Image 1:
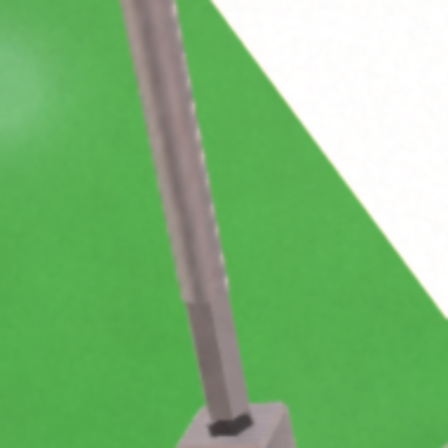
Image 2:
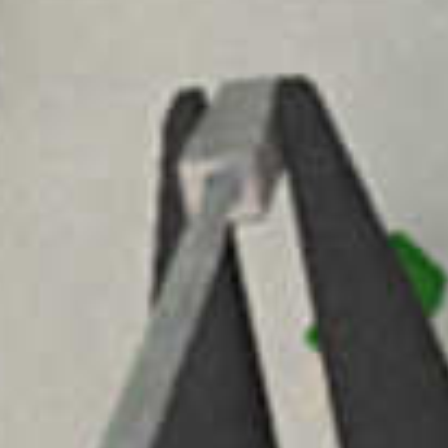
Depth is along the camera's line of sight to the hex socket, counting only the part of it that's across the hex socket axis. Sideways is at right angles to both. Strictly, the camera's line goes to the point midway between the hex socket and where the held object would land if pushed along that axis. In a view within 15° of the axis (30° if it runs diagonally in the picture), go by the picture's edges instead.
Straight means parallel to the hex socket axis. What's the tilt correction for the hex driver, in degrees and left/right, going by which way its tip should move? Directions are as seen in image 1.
2° right
